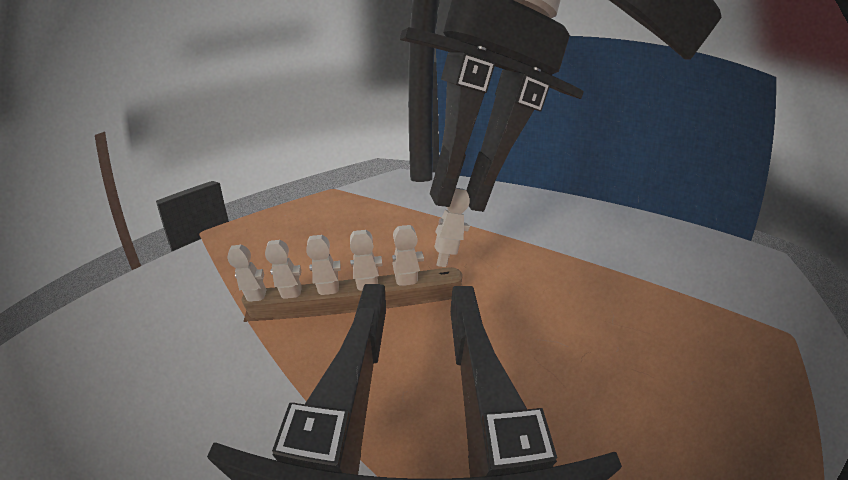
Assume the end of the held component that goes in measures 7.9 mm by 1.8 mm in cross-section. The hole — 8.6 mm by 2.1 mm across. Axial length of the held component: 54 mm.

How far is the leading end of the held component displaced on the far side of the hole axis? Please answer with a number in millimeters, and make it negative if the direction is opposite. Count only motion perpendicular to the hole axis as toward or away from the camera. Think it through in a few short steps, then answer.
Tip at (442, 266), hole at (444, 273)
Gap along the axis ≈ 6.8 mm
Pushed straight in, it lands at (441, 273)
Its miss has a component of 0.4 px toward the camera
Scale that way ≈ 0.98 px/mm
Offset = 0.4 / 0.98 = 0.4 mm
So: -0.4
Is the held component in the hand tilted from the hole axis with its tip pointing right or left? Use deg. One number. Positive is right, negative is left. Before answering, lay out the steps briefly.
Tip at (442, 266)
50 mm back along its center line: (458, 195)
If it were straight, that would be at (446, 202)
The difference has a component of 11.8 px right
At about 1.65 px/mm, that's 11.8 / 1.65 = 7.2 mm
Its back end leans asin(7.2 / 50) = 8° that way, so its tip points left
So: -8
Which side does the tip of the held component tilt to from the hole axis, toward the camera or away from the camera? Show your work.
If it were straight, the held component would be seen about 48° from end-on
It's seen about 66° from end-on
Its back end leans 66 - 48 = 18° away from the camera, so its tip points toward the camera
So: toward
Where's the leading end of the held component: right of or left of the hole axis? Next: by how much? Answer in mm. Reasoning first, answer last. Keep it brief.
Tip at (442, 266), hole at (444, 273)
Gap along the axis ≈ 6.8 mm
Pushed straight in, it lands at (441, 273)
Its miss has a component of 2.7 px left
Scale that way ≈ 1.43 px/mm
Offset = 2.7 / 1.43 = 1.9 mm
So: left, 1.9 mm
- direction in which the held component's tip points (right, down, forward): [-0.17, 0.92, 0.35]
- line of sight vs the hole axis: 47°
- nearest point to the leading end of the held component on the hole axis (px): (445, 266)
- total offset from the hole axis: 2.0 mm
